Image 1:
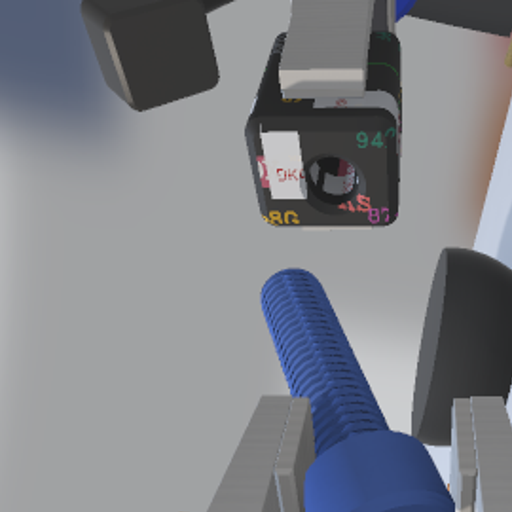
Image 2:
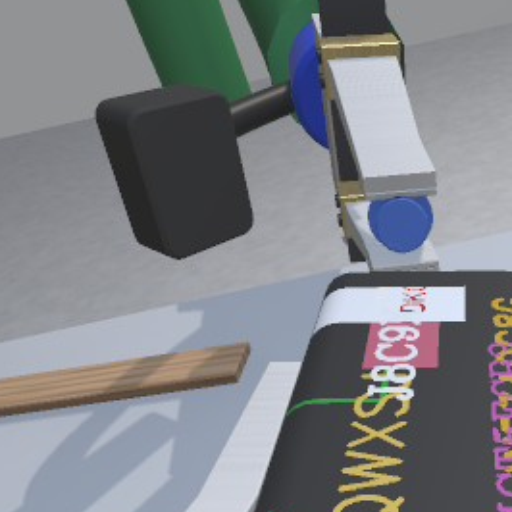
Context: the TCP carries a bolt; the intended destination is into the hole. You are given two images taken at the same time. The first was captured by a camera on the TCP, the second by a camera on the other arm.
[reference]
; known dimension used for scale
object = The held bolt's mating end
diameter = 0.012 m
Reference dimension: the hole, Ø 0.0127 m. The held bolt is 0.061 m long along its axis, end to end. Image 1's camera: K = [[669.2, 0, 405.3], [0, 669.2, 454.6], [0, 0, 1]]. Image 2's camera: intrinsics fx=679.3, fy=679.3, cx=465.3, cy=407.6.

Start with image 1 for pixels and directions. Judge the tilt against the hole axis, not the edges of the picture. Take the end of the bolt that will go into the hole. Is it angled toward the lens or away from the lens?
Away from the lens

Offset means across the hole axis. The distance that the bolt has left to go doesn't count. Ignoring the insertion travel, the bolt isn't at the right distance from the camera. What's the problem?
It's too close to the camera.

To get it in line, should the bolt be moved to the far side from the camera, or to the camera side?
To the far side from the camera, 9.1 mm.
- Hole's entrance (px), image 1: x=332, y=185
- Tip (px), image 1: x=291, y=295
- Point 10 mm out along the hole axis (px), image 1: x=329, y=208
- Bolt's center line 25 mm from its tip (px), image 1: x=324, y=377
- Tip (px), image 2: x=402, y=226
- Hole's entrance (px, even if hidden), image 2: x=442, y=381
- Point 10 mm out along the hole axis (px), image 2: x=443, y=346
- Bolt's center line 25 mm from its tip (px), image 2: x=401, y=220
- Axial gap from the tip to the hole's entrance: 55.3 mm
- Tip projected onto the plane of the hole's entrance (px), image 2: x=377, y=371
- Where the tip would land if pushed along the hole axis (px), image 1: x=319, y=146

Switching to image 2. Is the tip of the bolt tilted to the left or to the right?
The tip is tilted to the right.

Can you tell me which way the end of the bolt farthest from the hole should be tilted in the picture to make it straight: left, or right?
Right
